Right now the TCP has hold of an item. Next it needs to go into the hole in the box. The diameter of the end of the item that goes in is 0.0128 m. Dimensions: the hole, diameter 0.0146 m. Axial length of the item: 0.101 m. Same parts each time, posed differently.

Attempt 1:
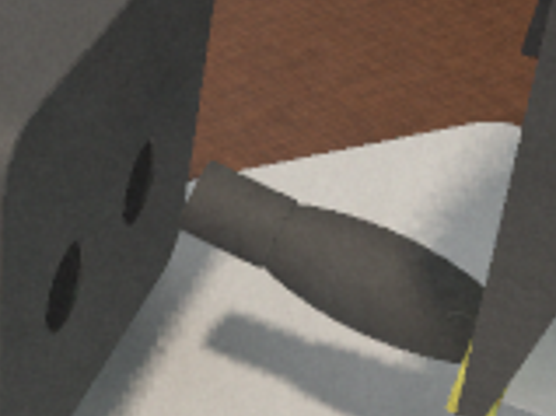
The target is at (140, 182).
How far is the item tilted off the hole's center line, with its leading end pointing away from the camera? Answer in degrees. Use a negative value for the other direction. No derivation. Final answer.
-6
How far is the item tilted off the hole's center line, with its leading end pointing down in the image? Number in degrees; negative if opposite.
-10
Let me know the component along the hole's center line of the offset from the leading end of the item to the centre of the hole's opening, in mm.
11.0

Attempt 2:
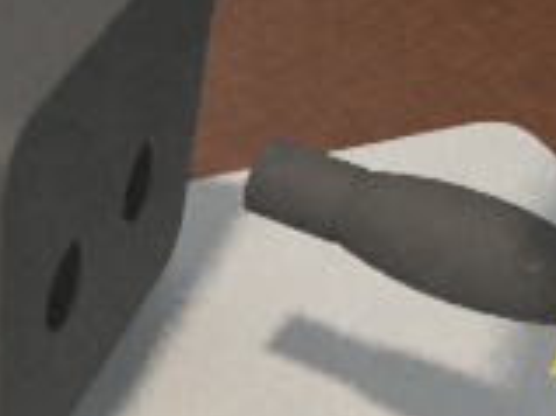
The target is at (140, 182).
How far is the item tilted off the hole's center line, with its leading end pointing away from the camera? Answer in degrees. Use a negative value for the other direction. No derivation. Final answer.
7
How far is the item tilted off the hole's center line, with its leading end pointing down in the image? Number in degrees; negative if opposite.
-5
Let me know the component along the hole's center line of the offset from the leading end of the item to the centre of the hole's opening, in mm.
21.0

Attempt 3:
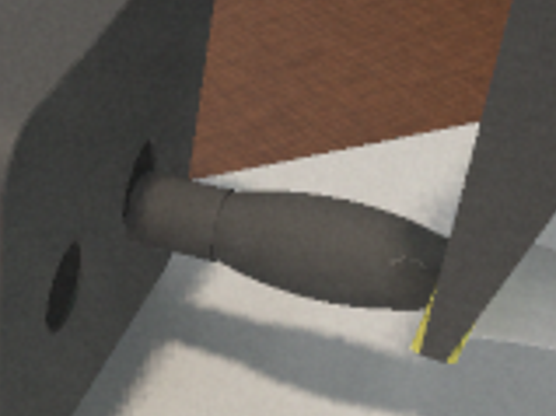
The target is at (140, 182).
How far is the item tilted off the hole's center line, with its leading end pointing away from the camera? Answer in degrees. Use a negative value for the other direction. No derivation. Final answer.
3
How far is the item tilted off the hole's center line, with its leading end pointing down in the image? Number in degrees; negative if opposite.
3
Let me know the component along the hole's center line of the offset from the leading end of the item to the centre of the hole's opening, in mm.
0.6

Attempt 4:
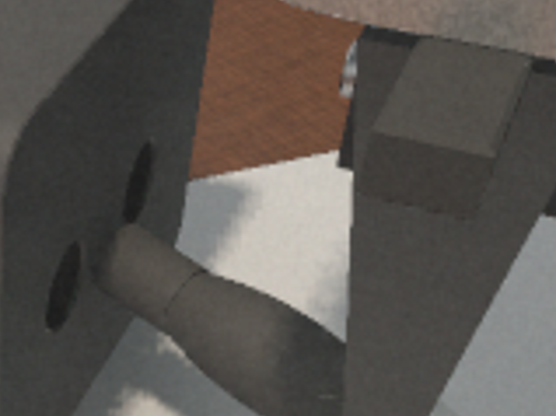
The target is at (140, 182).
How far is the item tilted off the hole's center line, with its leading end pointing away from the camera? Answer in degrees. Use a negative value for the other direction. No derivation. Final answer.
13
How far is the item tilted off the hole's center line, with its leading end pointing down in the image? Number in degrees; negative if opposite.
-14
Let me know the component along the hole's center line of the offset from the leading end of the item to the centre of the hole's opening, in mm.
2.1

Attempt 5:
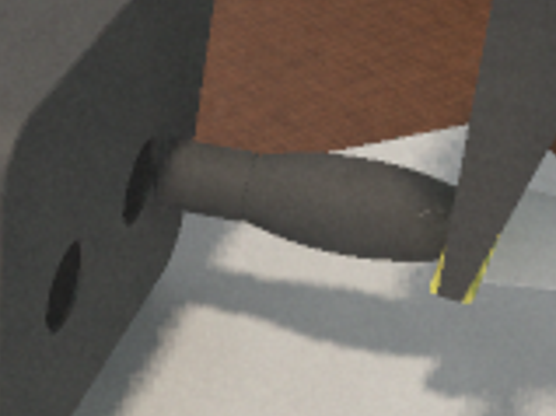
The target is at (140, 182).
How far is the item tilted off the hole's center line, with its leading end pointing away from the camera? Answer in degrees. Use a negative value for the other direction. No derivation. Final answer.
-4
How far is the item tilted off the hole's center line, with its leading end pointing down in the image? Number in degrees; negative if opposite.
4
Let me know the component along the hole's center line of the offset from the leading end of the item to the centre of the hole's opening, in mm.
0.7

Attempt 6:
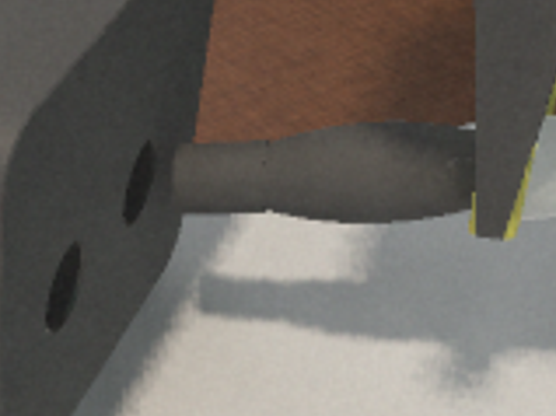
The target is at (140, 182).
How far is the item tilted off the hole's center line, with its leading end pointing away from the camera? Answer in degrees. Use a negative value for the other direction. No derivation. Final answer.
-4
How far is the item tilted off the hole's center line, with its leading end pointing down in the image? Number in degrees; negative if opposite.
16
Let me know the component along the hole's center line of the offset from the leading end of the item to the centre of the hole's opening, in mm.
4.3

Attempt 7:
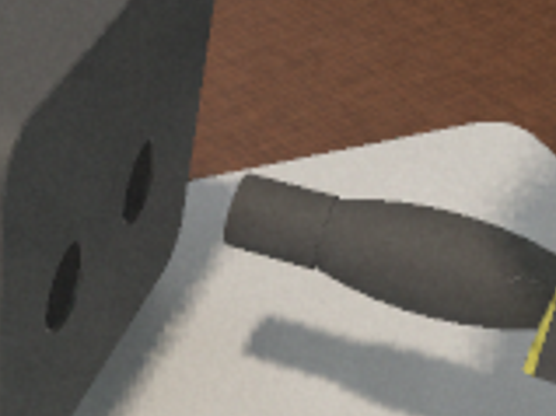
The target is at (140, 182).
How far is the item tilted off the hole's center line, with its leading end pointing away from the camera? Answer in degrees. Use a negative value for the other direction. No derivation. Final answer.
0
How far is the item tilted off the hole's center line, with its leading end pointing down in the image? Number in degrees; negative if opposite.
0
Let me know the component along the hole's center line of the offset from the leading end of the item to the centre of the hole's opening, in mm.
17.7

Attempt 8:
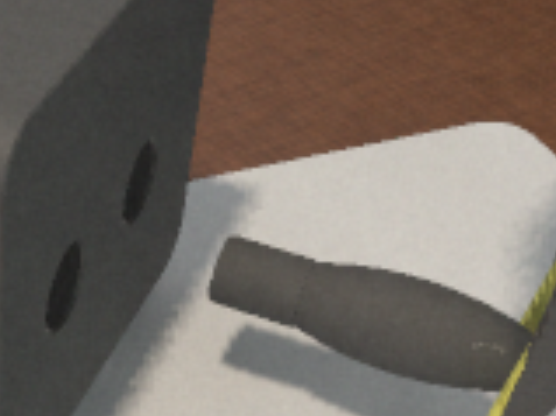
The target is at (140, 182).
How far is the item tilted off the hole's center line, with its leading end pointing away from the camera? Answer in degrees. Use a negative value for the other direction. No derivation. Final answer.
-1
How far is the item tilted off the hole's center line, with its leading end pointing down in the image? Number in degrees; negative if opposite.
-1
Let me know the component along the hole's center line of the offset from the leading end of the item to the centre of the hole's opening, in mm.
16.4
